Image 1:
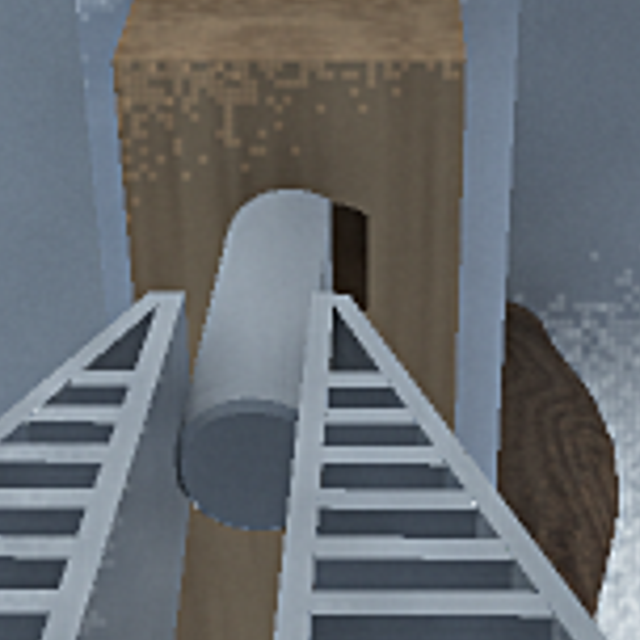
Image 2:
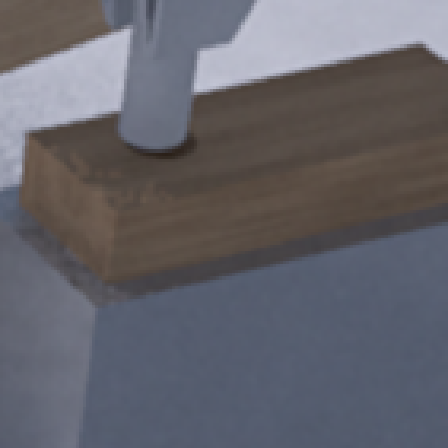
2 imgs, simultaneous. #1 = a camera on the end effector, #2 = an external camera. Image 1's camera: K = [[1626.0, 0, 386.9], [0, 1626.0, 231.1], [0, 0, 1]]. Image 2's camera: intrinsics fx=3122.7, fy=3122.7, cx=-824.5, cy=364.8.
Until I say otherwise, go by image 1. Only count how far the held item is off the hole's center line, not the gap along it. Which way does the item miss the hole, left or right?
left
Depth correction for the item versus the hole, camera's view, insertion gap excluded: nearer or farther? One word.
farther
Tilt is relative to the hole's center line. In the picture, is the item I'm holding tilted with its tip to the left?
No
